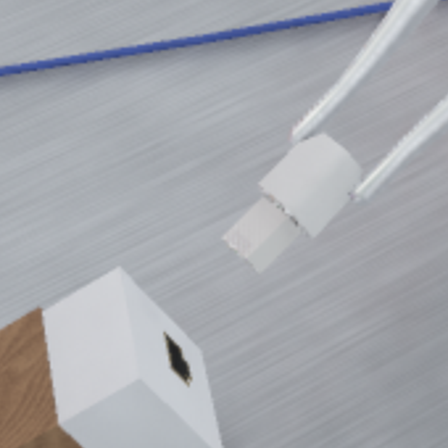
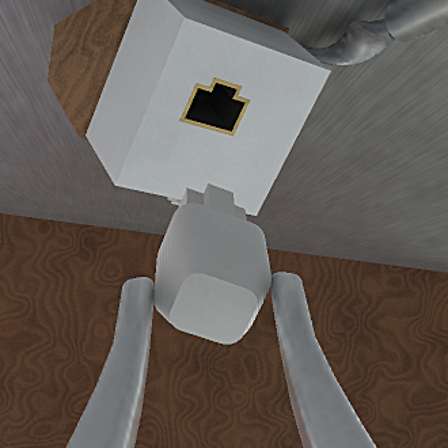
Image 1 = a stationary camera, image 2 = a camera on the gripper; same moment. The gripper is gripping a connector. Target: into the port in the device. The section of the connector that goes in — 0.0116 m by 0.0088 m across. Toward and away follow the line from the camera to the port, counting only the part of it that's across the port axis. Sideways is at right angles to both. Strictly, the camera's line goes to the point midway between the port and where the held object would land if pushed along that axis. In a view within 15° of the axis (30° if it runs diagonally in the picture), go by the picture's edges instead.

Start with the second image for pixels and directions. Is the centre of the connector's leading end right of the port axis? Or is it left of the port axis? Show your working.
Tip at (209, 213), port at (215, 110)
Gap along the axis ≈ 27.2 mm
Pushed straight in, it lands at (161, 145)
Its miss has a component of 64.1 px left
Scale that way ≈ 4.77 px/mm
Offset = 64.1 / 4.77 = 13.4 mm
So: left
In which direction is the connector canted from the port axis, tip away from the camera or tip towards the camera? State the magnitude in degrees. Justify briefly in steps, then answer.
Tip at (209, 213)
30 mm back along its center line: (212, 290)
If it were straight, that would be at (279, 311)
The difference has a component of 46.1 px towards the camera
At about 4.37 px/mm, that's 46.1 / 4.37 = 10.5 mm
Its back end leans asin(10.5 / 30) = 20° that way, so its tip points away from the camera
So: away, 20 degrees
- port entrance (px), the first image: (176, 358)
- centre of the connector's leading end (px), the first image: (240, 256)
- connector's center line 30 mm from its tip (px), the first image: (326, 169)
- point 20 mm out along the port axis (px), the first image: (244, 319)
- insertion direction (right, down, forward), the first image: [-0.82, 0.52, 0.22]
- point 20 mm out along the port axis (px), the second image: (254, 155)
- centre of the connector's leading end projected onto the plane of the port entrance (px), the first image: (148, 310)
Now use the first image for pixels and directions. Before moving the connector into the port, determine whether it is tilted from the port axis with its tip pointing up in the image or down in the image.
down
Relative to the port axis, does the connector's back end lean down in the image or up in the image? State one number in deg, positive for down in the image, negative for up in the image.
-15
